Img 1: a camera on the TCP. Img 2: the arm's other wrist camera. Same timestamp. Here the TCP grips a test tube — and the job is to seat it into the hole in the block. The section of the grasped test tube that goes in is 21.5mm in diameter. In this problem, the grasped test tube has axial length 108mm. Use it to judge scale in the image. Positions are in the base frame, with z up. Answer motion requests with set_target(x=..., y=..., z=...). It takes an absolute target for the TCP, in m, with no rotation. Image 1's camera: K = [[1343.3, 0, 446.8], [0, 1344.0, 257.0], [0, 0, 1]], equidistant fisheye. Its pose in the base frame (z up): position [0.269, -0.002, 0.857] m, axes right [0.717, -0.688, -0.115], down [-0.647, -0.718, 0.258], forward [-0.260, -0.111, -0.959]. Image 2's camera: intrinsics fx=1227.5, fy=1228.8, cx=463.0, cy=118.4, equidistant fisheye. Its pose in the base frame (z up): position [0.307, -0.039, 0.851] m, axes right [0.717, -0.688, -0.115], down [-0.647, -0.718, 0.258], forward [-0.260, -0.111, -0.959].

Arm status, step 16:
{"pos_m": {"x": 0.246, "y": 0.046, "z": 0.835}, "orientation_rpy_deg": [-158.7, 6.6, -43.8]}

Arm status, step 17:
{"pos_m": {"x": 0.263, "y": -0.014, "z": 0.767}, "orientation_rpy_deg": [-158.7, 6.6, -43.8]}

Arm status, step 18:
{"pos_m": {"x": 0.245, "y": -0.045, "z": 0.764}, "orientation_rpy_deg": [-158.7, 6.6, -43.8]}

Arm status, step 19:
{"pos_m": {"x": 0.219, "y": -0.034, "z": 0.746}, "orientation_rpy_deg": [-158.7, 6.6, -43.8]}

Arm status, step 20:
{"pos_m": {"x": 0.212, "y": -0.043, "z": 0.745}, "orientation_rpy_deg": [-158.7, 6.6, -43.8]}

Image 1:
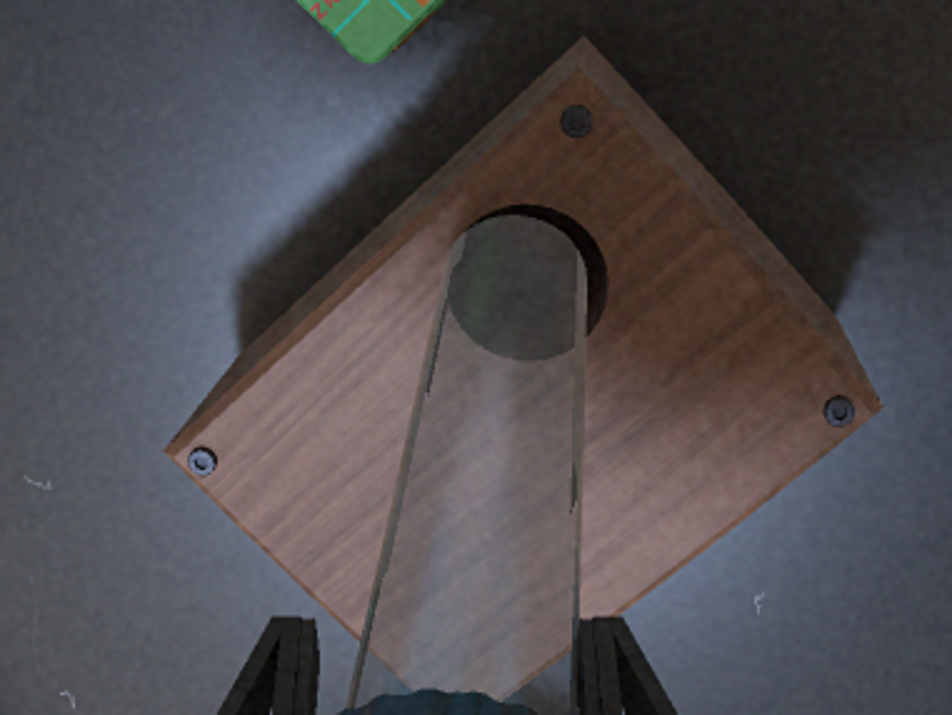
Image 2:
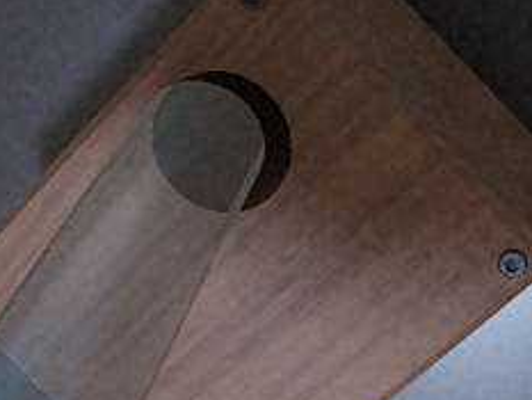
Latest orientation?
[-158.7, 6.6, -43.8]
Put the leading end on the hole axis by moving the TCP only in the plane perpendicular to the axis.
set_target(x=0.212, y=-0.046, z=0.745)
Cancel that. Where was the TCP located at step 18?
{"x": 0.245, "y": -0.045, "z": 0.764}
